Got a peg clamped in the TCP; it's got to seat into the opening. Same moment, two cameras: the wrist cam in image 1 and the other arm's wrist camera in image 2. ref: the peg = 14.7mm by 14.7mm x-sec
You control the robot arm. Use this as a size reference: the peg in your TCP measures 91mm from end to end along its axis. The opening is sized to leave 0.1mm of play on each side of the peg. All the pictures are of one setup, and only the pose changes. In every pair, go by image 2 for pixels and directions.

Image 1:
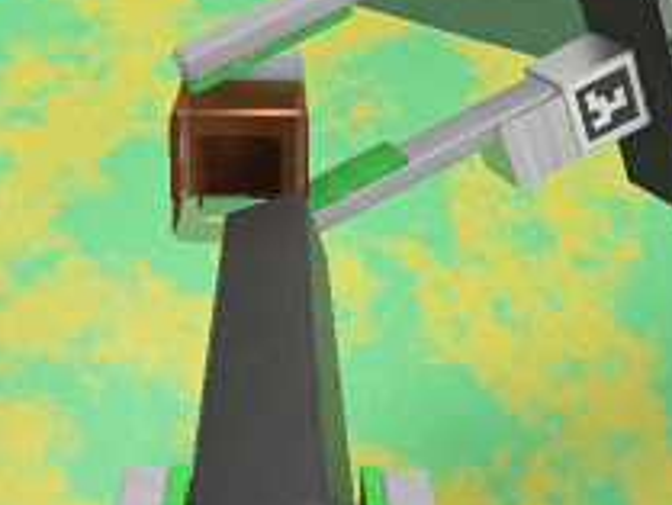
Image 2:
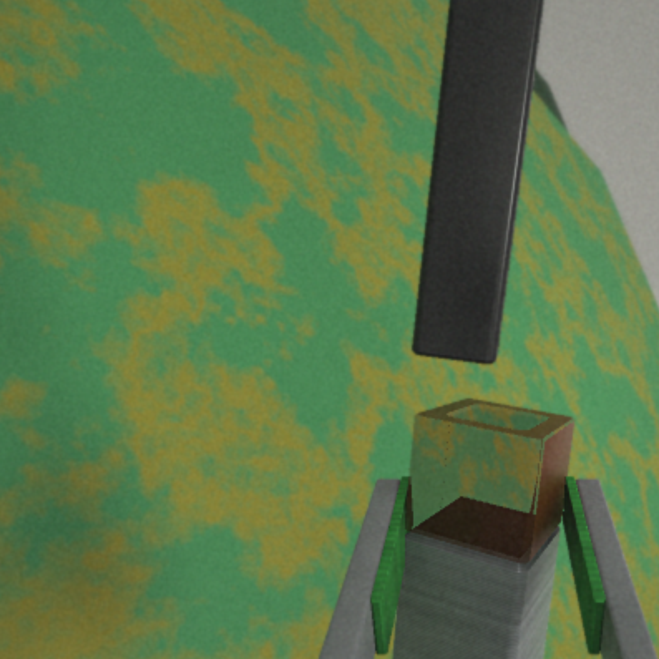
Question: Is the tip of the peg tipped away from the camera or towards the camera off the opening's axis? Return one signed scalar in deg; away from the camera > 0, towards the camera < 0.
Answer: 0
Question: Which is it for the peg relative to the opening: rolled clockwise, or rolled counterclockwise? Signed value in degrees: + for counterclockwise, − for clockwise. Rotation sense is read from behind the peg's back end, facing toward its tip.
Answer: 19
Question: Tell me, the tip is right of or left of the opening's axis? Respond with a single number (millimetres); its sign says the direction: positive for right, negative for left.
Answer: -9.1
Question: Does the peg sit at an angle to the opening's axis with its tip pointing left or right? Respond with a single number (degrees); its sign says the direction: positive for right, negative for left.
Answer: -1
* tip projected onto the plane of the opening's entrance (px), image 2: [450, 414]

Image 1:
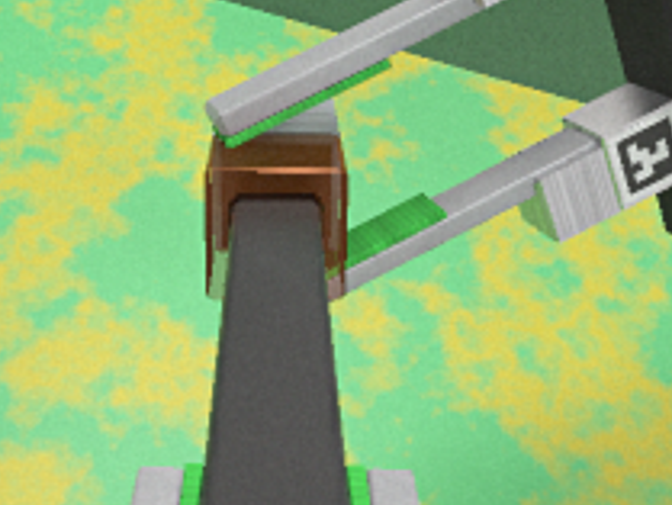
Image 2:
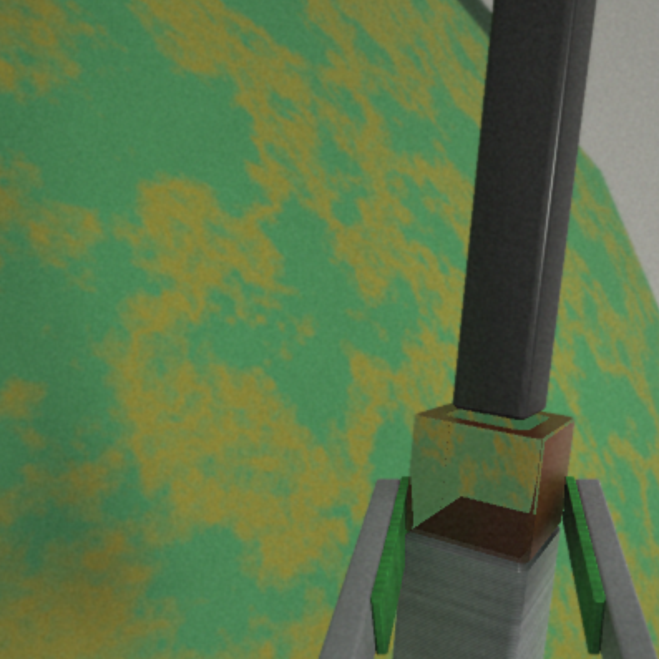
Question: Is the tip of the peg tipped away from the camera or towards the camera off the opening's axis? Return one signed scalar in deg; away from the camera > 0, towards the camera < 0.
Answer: 0
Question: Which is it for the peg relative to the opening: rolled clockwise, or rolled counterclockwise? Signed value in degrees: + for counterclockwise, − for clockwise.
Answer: 0
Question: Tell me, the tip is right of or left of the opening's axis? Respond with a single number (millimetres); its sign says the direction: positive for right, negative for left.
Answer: 0.0
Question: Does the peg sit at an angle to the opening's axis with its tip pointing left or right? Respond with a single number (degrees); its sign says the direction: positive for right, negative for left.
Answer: 0
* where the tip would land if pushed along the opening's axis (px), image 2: [499, 415]

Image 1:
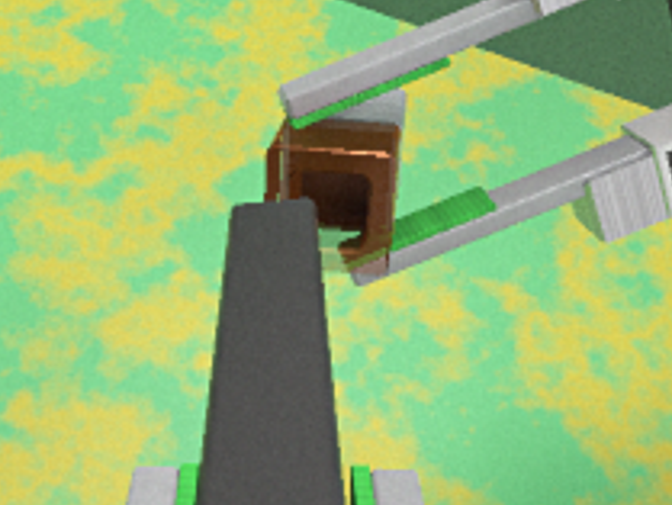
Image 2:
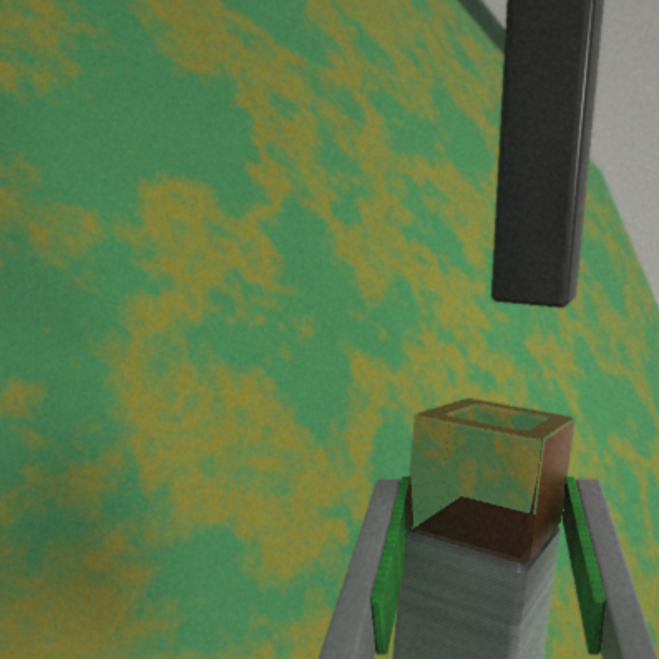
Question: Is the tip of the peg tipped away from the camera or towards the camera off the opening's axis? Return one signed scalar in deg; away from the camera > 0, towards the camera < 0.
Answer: 8
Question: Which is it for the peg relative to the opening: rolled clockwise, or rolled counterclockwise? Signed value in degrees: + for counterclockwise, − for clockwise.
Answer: 7
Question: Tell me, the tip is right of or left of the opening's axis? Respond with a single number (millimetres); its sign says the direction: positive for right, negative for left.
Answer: 4.2
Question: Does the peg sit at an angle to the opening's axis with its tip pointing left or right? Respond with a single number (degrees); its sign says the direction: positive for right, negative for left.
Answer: 3
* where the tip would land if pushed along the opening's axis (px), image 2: [521, 412]

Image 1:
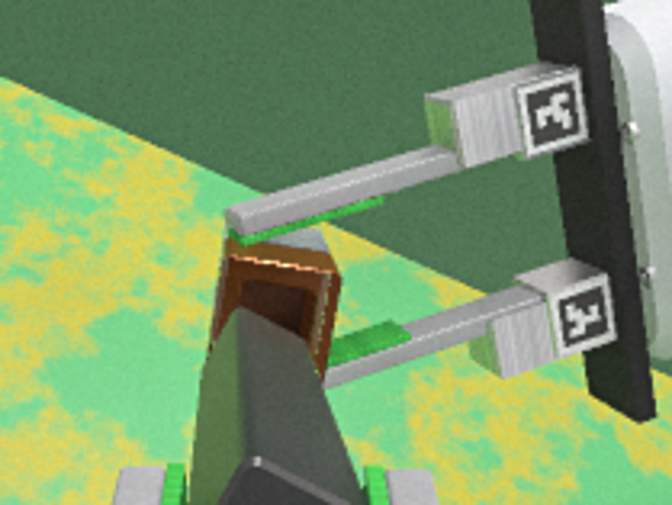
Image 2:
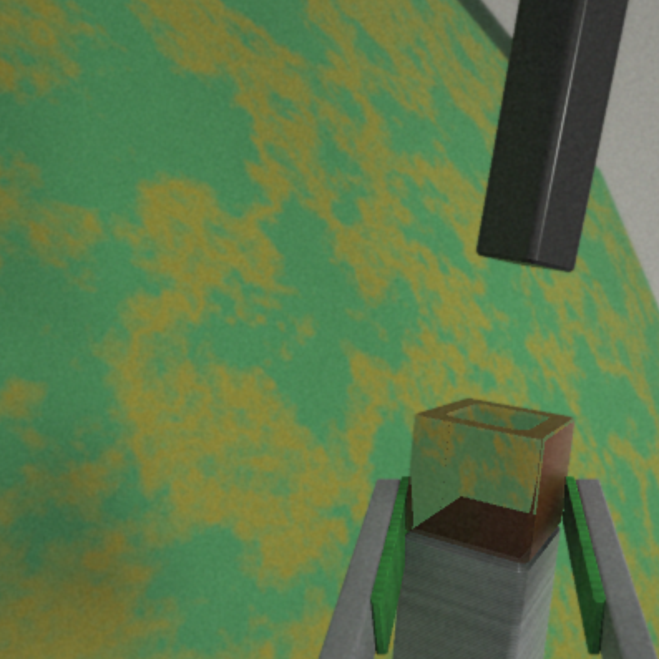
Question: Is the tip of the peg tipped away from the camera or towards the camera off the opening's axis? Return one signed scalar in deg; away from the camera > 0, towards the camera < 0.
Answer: 1
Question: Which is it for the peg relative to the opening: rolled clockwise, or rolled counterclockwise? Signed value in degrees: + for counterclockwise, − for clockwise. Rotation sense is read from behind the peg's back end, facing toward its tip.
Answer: -19
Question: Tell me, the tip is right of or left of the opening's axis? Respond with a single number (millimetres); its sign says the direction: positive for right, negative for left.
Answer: 1.5
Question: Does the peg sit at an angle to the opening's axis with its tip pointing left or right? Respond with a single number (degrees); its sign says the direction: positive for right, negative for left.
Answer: -4
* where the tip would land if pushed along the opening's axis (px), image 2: [507, 412]

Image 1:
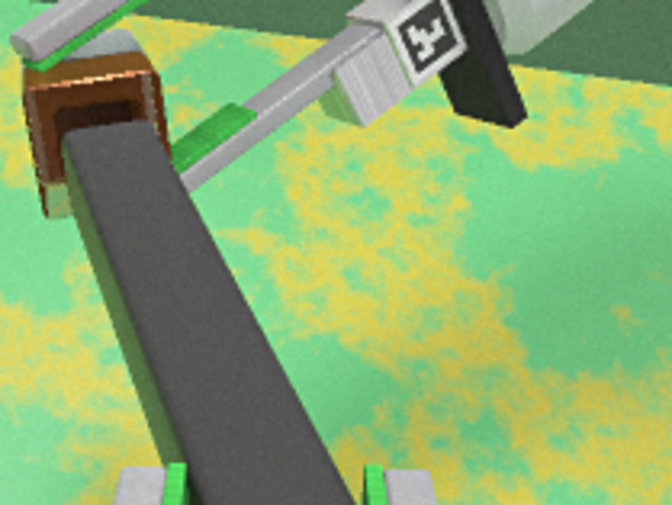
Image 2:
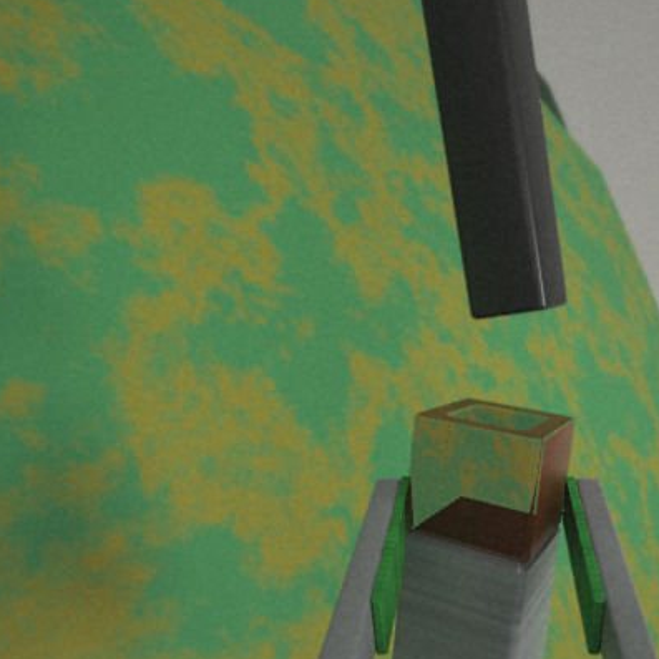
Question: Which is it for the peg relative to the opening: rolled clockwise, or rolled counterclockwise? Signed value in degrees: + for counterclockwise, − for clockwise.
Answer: -2
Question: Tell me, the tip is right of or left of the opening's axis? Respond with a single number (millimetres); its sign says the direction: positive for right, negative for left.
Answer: 1.8
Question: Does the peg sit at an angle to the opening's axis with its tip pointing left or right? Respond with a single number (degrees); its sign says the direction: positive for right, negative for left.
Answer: 15
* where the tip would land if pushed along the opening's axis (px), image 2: [508, 417]
